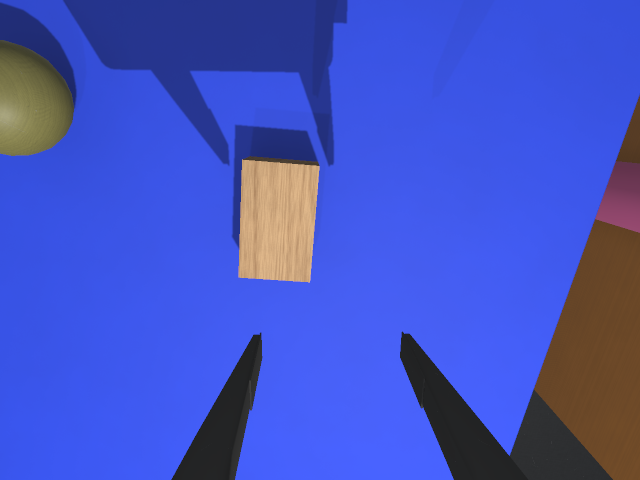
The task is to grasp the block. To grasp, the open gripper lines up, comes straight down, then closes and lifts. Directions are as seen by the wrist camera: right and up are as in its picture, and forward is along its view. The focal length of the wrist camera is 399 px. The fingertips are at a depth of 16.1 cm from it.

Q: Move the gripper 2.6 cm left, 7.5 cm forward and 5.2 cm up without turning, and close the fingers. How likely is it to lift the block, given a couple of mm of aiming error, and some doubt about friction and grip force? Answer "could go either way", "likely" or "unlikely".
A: likely

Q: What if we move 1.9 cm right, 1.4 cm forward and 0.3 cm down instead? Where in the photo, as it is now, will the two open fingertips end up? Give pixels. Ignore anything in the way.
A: (309, 344) and (436, 343)

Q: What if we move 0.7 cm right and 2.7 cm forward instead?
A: (285, 329) and (404, 329)

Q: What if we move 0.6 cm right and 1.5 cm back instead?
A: (272, 355) and (424, 354)
